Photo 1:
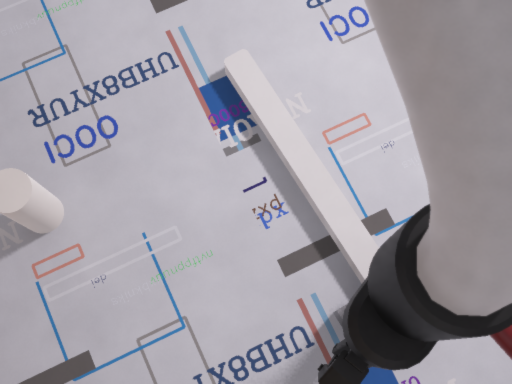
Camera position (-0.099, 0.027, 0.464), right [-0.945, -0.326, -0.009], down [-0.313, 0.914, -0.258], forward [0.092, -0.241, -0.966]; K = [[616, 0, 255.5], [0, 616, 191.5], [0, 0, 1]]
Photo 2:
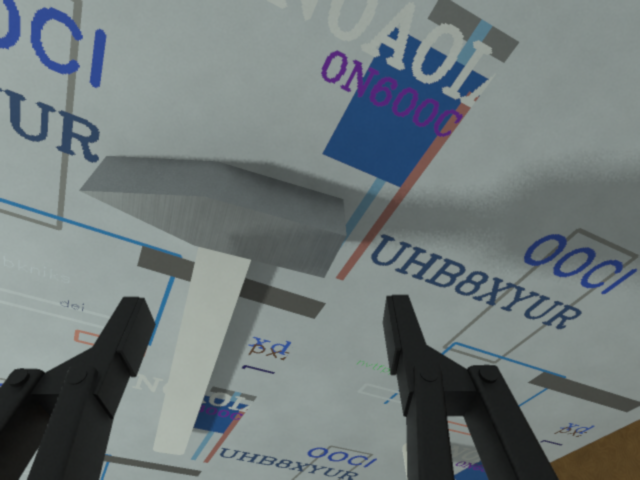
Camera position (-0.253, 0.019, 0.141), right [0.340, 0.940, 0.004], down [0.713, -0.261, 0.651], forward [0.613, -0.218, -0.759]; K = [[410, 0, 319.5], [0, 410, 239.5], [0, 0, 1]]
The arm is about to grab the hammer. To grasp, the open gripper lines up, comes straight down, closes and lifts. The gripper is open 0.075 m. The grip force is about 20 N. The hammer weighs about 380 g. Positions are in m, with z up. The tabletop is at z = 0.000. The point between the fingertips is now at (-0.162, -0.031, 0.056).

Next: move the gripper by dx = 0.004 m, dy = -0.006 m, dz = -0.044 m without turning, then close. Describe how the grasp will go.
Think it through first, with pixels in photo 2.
Open fingertips: (176, 236) and (358, 234)
Their height above the table: 0.012 m
Way in: clear.
The fingers overlap it by 0.012 m from their tips.
Width at the pads: 0.059 m
Once gripped, the pads press on it about 20° from head-on.
Weight: about 380 g
Center of mass: (235, 240), 0.011 m horizontally from the middle of where it's gripped
The pads can hold that.
Answer: It's held firmly, and lifts cleanly.

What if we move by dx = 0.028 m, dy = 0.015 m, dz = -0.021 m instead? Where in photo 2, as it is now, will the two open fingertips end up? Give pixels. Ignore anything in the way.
(241, 303) and (431, 301)

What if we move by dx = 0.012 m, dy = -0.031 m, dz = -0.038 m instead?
(132, 273) and (308, 271)

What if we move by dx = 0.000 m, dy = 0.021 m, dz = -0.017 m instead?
(217, 257) and (436, 255)

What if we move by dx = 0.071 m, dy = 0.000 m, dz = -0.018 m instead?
(254, 373) and (417, 372)

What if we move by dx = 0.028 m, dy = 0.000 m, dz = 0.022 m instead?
(180, 415) and (413, 413)

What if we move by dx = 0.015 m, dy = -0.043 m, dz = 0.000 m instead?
(76, 361) and (280, 359)

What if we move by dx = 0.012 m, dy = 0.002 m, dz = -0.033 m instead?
(199, 264) and (386, 262)

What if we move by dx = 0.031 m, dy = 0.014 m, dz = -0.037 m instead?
(248, 279) and (422, 278)
